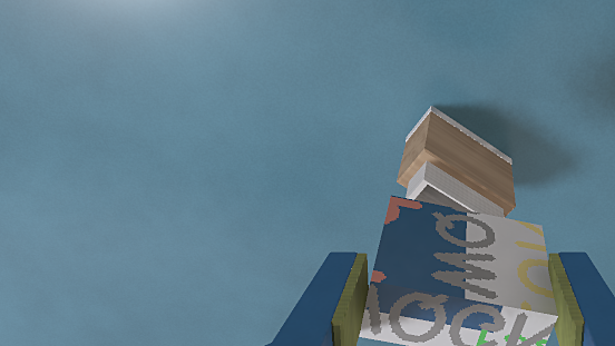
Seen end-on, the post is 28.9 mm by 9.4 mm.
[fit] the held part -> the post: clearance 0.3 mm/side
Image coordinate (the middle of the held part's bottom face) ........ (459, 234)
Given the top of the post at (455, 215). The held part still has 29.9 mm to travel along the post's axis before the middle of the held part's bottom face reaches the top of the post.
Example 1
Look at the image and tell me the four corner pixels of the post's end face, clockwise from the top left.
(423, 179), (504, 230), (485, 249), (404, 201)
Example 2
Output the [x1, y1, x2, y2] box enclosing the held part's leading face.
[380, 194, 541, 271]
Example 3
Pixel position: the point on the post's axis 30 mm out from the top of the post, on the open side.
(451, 293)
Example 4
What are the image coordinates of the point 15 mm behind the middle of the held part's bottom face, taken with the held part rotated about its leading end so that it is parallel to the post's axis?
(457, 283)
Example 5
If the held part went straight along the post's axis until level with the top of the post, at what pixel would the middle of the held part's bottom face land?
(463, 163)
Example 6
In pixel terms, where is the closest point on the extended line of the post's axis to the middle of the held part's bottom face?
(451, 293)
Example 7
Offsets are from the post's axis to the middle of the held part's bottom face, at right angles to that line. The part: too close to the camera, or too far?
Too close
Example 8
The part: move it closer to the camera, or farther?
Farther
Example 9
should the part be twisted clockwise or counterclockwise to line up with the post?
clockwise
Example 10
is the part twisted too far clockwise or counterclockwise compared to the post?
counterclockwise
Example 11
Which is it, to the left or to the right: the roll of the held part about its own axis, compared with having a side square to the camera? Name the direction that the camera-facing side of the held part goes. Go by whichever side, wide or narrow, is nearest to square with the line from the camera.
Right
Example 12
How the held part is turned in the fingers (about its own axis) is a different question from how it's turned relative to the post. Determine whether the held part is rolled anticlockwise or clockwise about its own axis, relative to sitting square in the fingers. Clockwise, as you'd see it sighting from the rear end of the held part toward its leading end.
Clockwise
